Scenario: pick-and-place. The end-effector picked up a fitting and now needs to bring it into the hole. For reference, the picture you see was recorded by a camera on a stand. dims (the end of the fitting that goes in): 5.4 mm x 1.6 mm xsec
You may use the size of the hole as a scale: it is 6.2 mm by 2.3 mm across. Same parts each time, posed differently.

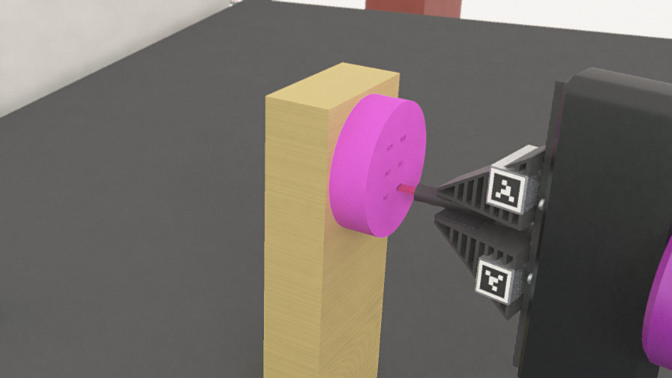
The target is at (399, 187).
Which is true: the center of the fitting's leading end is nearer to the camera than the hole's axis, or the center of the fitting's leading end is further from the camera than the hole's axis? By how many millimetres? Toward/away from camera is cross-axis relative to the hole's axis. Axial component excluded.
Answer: 0.0 mm
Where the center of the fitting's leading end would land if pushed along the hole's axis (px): (399, 187)
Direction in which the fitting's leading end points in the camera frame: [-0.87, -0.23, 0.43]

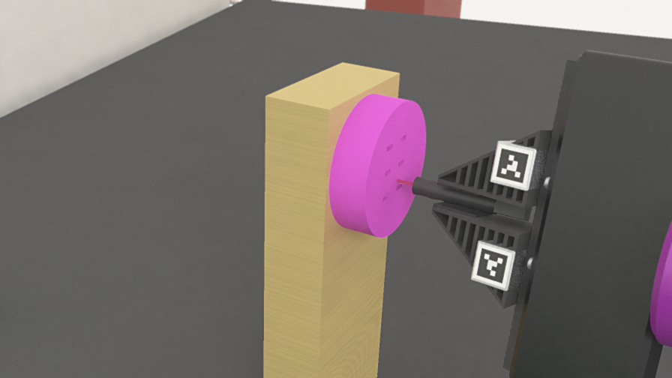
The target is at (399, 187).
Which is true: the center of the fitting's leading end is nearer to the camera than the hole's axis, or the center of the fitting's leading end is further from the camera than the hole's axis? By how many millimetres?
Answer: 2.8 mm nearer
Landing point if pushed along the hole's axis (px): (398, 180)
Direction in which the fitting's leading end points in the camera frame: [-0.87, -0.23, 0.43]

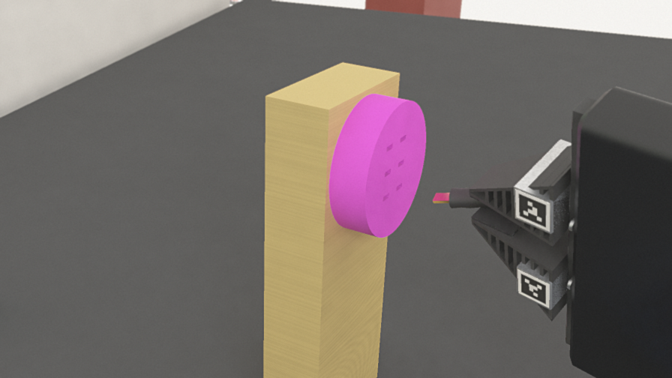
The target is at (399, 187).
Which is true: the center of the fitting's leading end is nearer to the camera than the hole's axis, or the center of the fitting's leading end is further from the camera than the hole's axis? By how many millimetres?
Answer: 1.1 mm nearer
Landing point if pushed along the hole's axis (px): (397, 188)
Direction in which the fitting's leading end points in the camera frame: [-0.85, 0.01, 0.52]

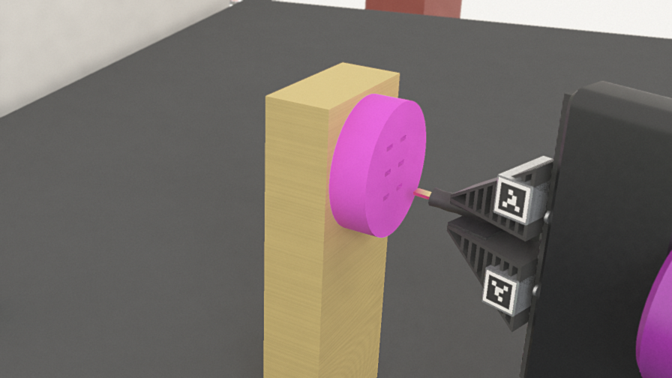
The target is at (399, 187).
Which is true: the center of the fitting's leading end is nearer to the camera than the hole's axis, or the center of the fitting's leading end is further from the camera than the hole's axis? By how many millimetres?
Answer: 4.5 mm further
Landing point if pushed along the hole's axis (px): (402, 188)
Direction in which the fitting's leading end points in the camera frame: [-0.87, -0.28, 0.41]

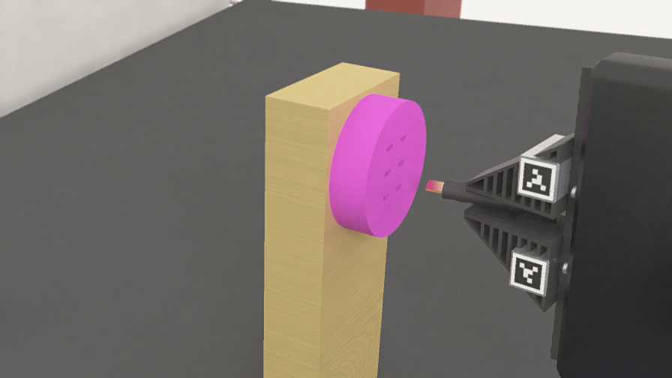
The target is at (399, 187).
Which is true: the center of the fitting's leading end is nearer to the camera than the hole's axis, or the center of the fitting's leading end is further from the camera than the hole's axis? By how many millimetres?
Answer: 4.3 mm further
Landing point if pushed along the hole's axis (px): (404, 179)
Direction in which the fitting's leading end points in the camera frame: [-0.88, -0.18, 0.44]

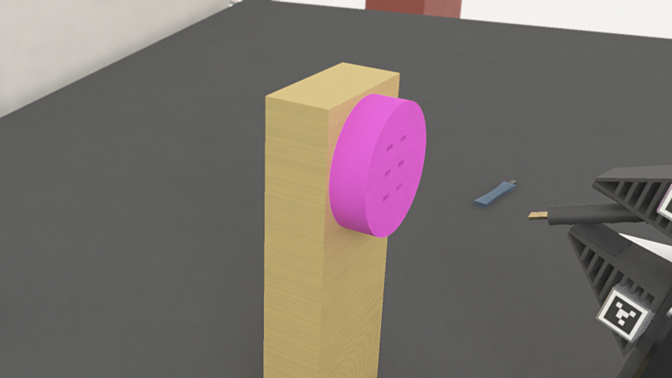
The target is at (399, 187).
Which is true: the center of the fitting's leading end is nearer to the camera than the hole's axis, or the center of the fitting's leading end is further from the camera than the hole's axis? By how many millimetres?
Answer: 0.7 mm further
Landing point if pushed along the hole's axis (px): (400, 183)
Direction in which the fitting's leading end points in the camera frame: [-0.87, 0.06, 0.49]

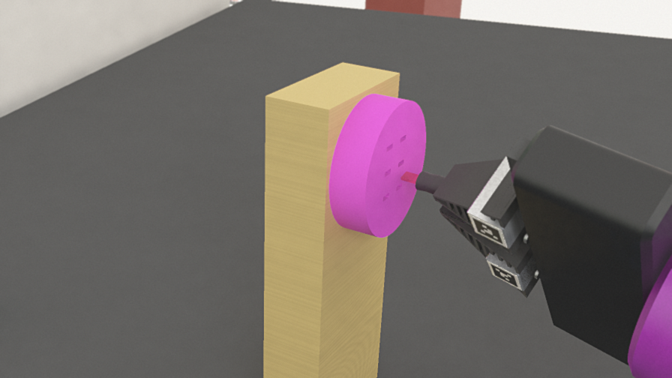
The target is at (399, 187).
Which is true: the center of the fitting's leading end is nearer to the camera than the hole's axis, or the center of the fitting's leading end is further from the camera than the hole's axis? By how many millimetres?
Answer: 1.9 mm nearer
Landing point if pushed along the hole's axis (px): (400, 174)
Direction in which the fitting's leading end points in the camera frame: [-0.83, -0.26, 0.49]

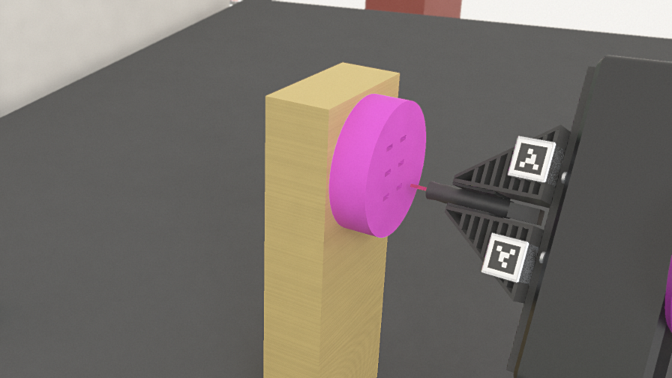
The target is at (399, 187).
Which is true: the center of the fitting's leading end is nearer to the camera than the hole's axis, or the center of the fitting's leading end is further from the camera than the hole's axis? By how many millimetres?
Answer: 4.8 mm further
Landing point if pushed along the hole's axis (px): (403, 183)
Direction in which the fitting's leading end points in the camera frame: [-0.87, -0.23, 0.43]
